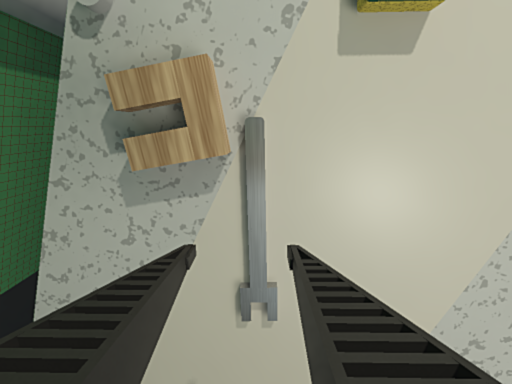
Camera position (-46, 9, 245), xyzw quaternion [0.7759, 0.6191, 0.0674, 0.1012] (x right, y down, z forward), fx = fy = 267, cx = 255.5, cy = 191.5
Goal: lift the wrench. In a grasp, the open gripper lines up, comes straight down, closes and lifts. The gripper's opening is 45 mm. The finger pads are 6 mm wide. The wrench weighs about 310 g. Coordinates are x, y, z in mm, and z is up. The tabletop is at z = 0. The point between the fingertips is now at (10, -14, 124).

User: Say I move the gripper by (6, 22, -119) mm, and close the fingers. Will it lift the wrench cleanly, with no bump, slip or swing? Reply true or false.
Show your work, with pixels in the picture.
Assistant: Open fingertips: (251, 193) and (300, 193)
Their height above the table: 5 mm
Way in: a finger hits the wrench at (251, 191).
Answer: false
